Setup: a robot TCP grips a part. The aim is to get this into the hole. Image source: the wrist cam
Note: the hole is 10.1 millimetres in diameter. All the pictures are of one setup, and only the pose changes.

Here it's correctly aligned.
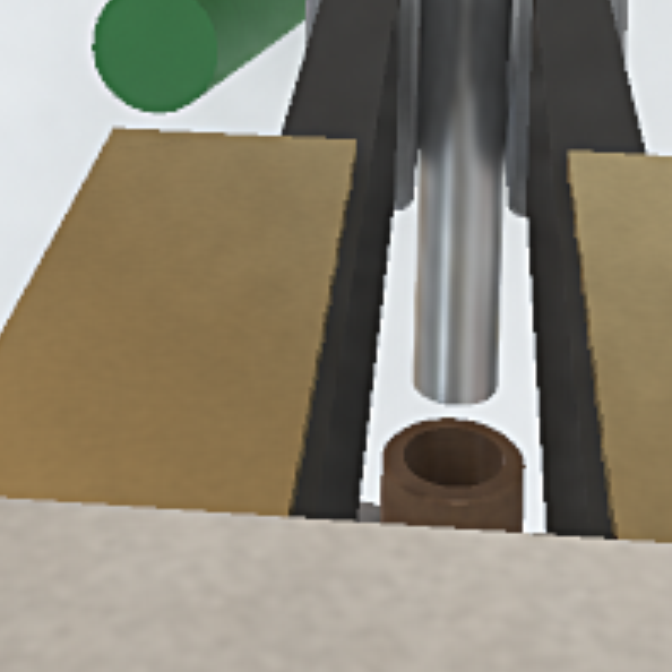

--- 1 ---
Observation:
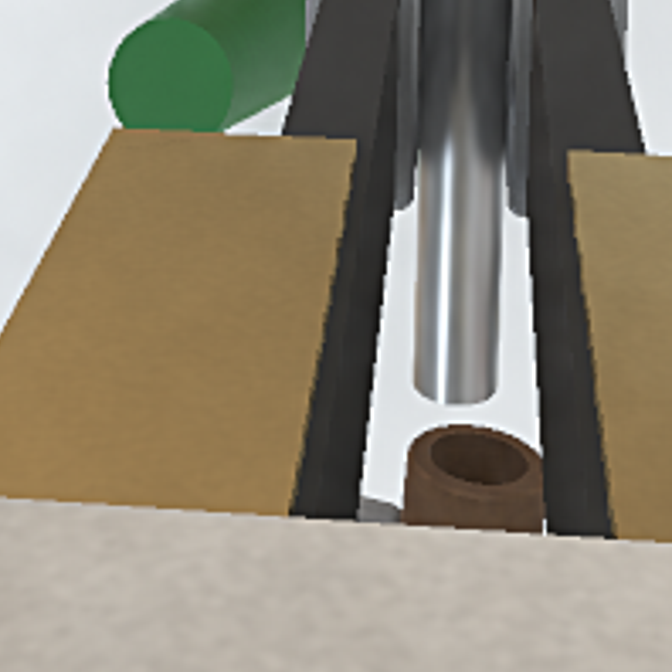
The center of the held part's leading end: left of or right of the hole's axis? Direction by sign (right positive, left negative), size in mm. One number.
-3.2

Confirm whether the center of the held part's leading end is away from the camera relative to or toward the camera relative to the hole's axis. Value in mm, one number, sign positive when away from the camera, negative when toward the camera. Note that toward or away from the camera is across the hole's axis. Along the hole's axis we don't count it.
-3.3
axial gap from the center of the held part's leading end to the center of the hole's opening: 8.9 mm

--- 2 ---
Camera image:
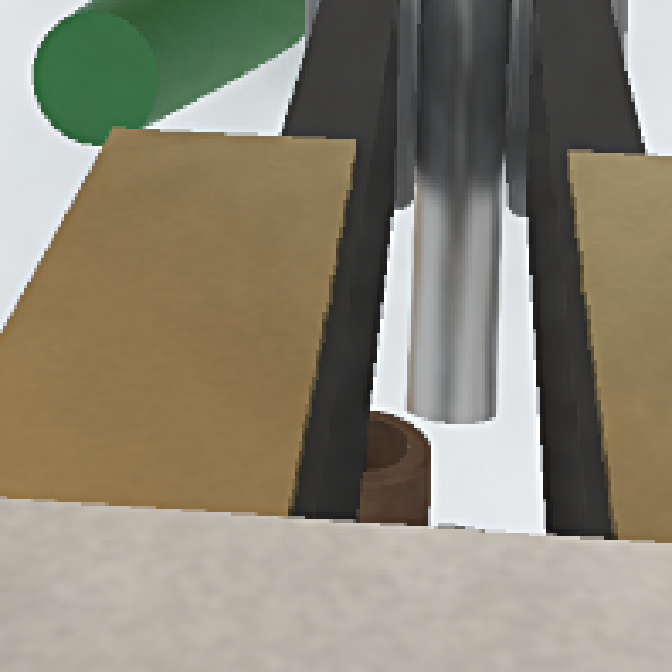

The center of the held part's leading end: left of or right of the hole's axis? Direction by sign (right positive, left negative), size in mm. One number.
+8.8

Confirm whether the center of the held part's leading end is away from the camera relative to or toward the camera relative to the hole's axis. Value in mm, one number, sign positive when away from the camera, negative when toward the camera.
-6.1
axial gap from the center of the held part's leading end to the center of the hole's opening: 6.9 mm

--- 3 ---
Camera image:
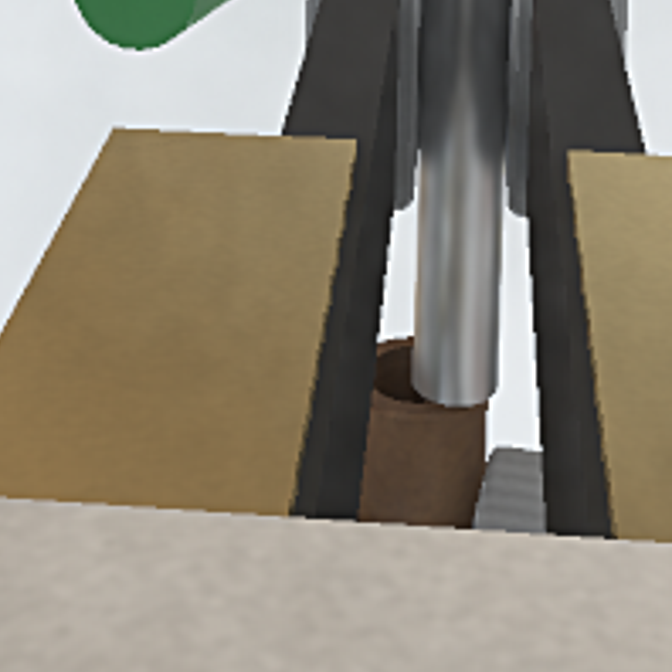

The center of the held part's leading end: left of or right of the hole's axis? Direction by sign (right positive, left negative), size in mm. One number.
+3.9

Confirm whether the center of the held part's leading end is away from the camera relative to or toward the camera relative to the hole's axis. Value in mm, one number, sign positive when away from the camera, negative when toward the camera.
-1.8
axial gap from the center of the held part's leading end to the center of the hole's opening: 0.3 mm

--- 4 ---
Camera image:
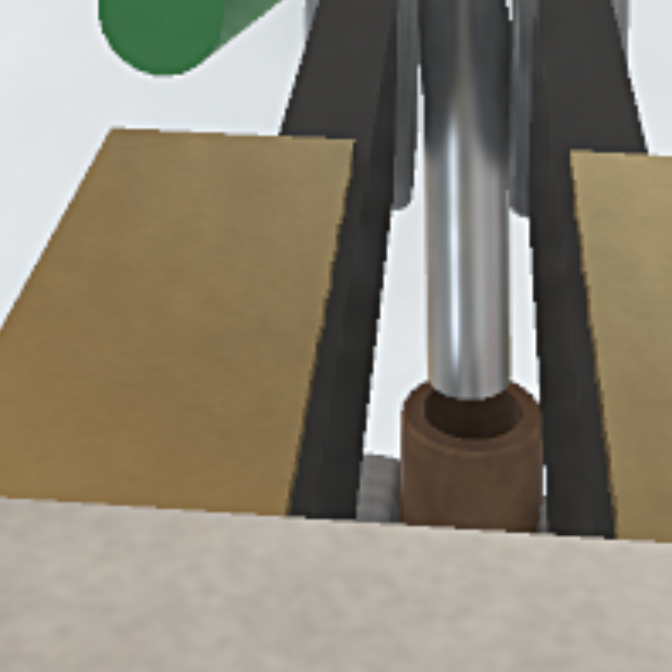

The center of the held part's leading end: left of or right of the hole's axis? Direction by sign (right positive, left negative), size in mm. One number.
-0.3

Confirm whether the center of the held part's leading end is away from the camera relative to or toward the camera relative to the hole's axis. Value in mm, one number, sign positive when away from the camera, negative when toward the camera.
-0.1
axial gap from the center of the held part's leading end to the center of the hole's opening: 4.0 mm

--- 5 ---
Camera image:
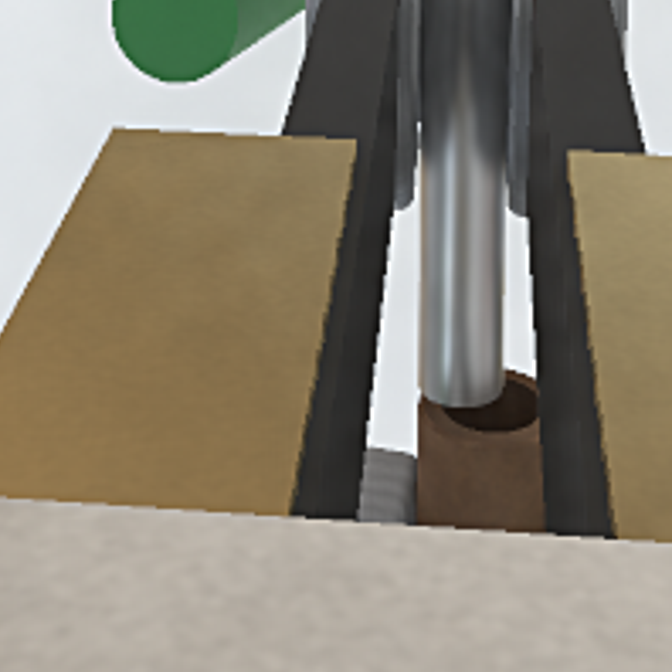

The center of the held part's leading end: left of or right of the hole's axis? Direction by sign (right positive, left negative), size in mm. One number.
-3.1

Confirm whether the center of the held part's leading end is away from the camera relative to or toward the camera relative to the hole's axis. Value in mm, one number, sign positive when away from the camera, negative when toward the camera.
+1.3
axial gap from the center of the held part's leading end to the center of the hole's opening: 1.1 mm

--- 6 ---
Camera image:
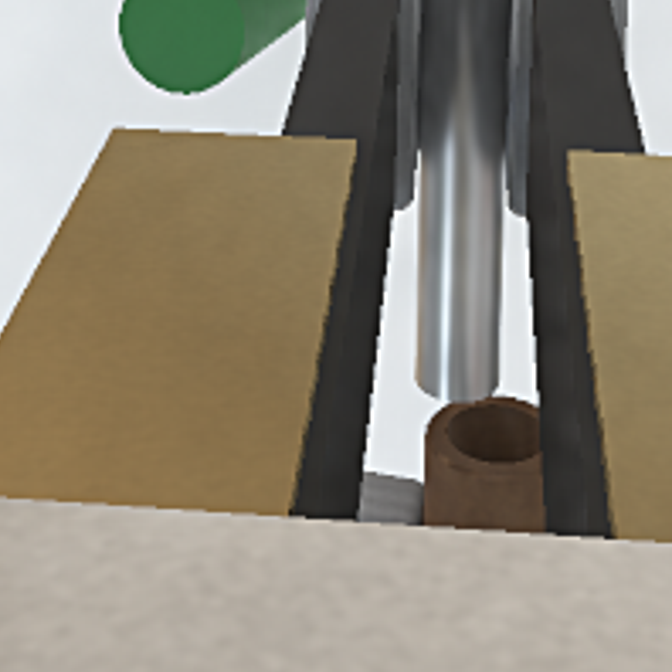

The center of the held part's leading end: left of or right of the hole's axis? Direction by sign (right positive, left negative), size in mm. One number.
-4.1
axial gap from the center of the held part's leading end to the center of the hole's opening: 5.8 mm

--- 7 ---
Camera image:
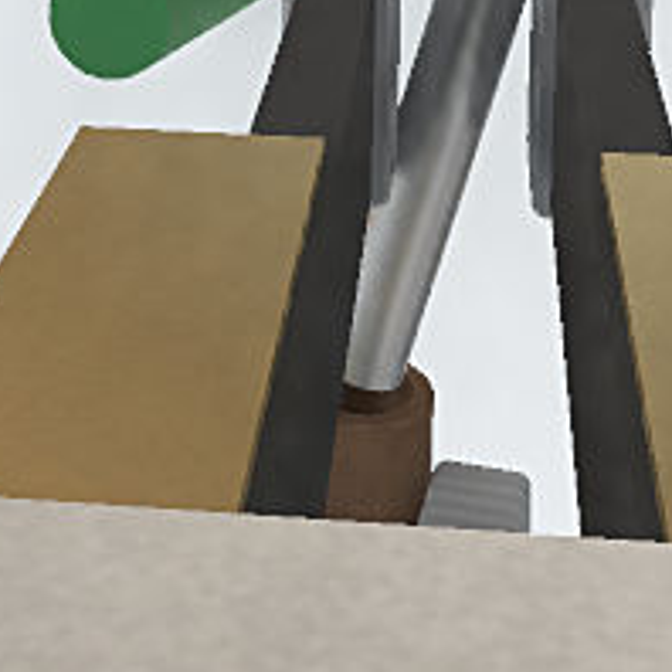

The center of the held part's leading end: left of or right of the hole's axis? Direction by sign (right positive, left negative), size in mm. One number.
-0.4

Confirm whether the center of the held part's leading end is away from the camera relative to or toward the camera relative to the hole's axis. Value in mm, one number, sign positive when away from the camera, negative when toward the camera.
-6.8
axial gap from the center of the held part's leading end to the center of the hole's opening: 6.4 mm
